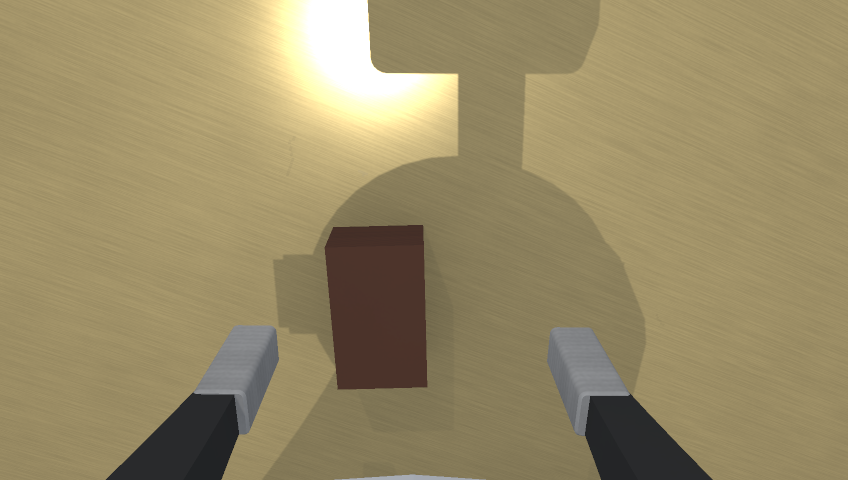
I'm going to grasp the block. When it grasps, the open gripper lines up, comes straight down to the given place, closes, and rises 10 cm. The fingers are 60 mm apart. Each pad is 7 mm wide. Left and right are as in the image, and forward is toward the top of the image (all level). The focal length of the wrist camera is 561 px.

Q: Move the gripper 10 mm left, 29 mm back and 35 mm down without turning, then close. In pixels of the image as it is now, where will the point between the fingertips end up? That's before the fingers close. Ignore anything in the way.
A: [380, 368]

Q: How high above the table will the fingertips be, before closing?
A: 7 mm

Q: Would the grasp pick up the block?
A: Yes

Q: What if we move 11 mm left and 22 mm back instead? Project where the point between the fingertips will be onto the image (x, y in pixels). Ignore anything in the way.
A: [366, 425]

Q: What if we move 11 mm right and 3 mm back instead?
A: [463, 357]

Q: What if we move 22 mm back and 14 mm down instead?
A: [414, 390]

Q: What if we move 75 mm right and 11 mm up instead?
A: [778, 369]
